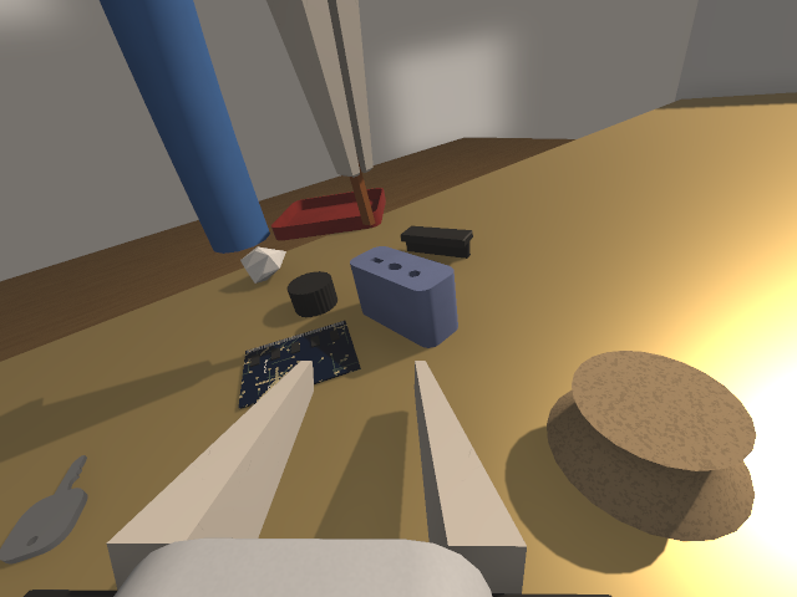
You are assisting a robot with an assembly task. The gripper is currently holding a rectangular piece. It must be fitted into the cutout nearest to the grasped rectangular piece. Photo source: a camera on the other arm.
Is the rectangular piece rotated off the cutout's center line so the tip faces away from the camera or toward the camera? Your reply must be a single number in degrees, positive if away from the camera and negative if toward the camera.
-5
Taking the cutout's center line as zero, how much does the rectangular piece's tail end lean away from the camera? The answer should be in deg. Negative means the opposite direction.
5
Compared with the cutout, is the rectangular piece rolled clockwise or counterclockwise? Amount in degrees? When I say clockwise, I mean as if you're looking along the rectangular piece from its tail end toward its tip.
Unclear from this view: somewhere between 8° clockwise and 35° counterclockwise. A closer look or another angle would help.
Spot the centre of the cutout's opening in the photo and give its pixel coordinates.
(376, 260)
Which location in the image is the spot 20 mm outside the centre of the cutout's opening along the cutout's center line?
(371, 234)
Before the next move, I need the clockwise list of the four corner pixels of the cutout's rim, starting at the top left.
(369, 260), (375, 257), (384, 260), (378, 263)
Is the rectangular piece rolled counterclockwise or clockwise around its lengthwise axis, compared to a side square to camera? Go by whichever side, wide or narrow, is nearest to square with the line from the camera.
counterclockwise
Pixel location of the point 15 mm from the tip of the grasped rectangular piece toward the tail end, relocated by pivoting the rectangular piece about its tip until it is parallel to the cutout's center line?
(364, 201)
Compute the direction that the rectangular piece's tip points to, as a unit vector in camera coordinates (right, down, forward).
[0.24, 0.87, 0.43]
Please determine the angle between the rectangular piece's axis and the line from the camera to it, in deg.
76
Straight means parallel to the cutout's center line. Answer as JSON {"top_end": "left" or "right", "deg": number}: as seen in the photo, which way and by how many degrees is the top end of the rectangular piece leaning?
{"top_end": "left", "deg": 4}
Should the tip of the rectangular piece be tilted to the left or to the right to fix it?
The tip should be tilted to the left.
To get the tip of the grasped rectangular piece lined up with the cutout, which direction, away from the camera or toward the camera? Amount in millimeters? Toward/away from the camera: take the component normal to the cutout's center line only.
4.3 mm away
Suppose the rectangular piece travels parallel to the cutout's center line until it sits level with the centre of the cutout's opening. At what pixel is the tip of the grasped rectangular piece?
(377, 263)
